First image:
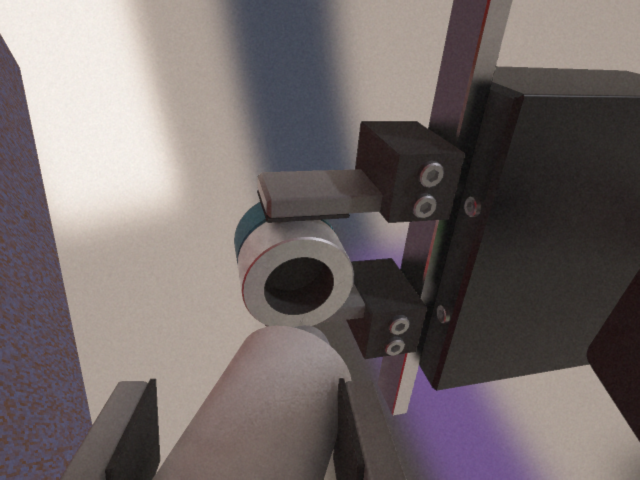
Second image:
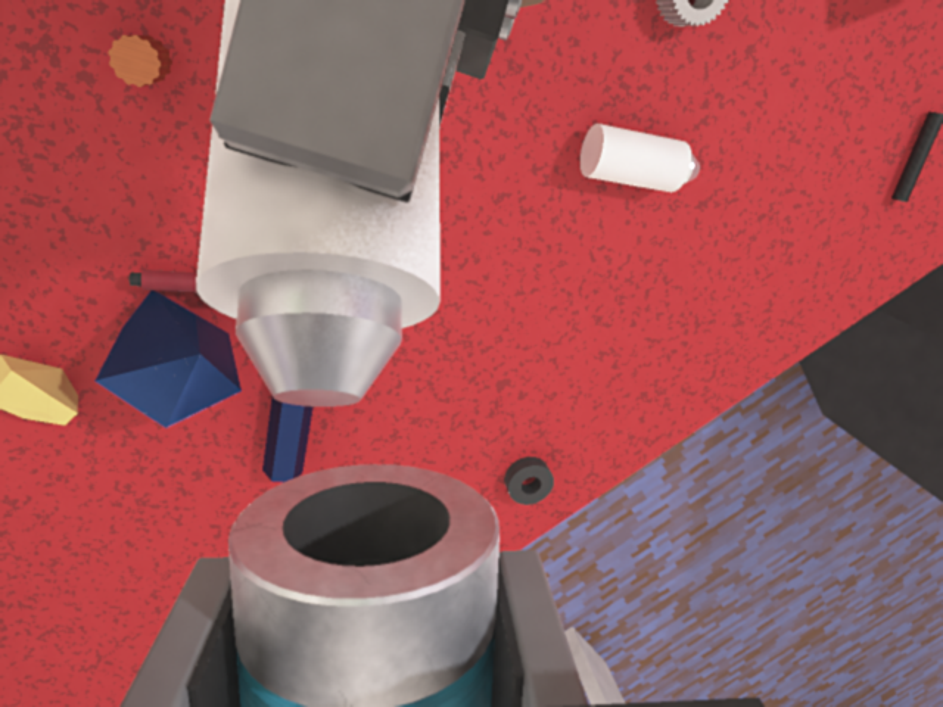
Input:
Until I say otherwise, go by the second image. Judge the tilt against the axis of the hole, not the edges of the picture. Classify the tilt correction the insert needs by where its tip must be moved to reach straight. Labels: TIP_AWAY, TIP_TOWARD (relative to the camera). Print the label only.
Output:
TIP_AWAY
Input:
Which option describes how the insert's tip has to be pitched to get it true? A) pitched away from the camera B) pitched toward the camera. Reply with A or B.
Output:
A
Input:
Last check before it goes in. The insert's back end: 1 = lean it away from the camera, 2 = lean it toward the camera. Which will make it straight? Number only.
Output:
2
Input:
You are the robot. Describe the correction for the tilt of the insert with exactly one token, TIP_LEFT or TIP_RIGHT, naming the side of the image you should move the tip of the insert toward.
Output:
TIP_RIGHT
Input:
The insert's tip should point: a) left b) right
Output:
b
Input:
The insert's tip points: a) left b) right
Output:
a
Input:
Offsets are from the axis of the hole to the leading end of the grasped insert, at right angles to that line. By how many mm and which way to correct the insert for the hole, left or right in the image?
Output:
4.6 mm right
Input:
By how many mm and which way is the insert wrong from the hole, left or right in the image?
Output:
4.6 mm left
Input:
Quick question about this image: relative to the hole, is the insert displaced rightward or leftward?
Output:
It's displaced leftward.
